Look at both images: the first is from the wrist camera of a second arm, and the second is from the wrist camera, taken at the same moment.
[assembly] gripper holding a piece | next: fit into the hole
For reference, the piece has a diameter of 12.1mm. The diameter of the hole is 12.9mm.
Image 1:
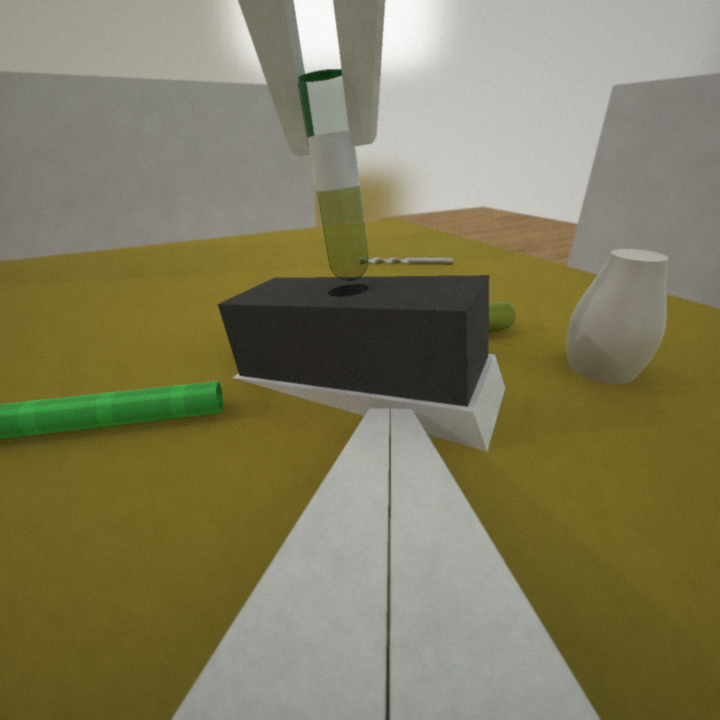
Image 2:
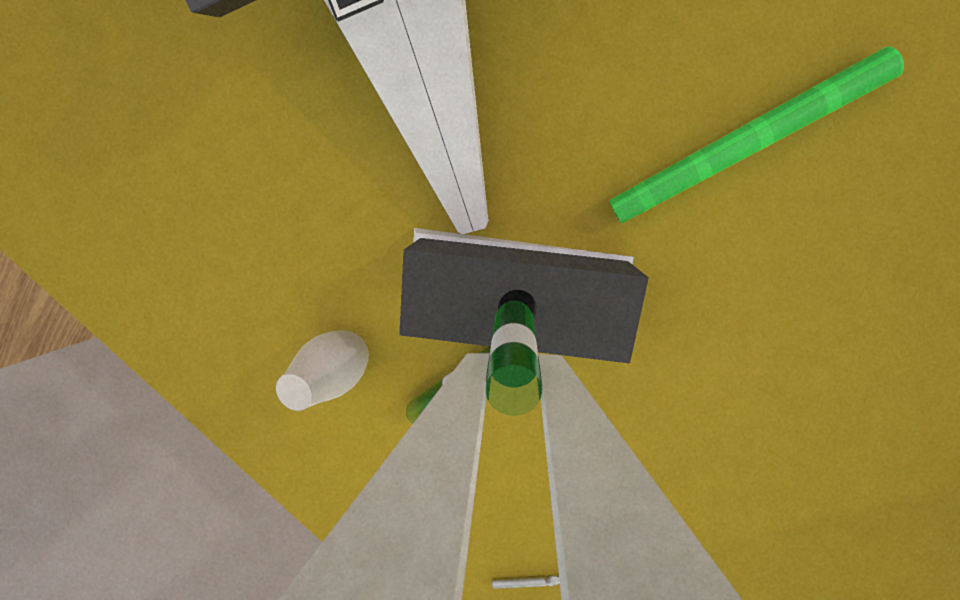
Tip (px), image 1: [351, 279]
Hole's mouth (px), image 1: [348, 290]
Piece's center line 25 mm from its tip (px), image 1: [338, 192]
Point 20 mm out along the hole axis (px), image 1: [338, 222]
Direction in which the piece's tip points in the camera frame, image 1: [0.13, 0.89, 0.43]
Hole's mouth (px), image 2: [517, 308]
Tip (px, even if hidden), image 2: [514, 314]
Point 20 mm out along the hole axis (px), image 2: [517, 328]
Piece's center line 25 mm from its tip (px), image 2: [513, 343]
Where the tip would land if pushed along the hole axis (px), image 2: [514, 311]
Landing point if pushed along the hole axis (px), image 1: [352, 288]
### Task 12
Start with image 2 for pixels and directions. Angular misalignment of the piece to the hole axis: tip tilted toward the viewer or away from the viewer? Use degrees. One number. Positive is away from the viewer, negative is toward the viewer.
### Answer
0
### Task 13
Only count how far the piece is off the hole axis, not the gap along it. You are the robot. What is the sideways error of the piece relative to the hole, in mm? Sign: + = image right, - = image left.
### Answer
-1.1 mm
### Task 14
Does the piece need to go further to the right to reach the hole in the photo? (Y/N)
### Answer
Y
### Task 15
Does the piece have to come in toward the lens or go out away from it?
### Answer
in
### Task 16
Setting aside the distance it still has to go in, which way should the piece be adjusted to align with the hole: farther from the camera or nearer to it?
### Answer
Nearer
